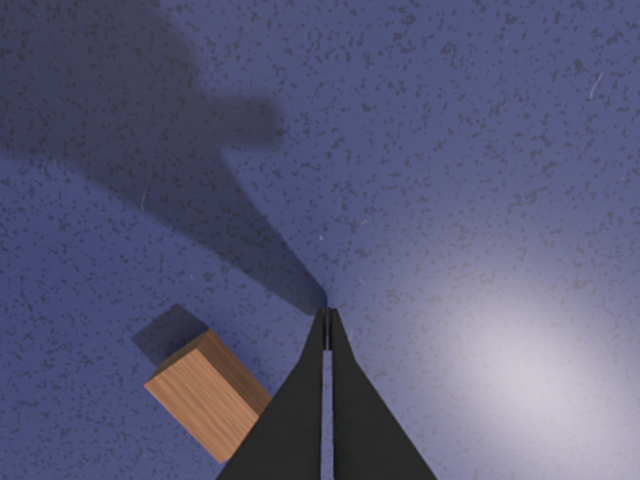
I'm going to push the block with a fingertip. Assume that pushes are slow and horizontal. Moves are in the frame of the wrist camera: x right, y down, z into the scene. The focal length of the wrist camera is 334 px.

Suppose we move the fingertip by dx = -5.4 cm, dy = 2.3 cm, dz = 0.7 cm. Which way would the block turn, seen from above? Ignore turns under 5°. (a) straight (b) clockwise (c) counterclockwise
c

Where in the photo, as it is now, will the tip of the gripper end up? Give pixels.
(196, 371)

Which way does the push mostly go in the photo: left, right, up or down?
left
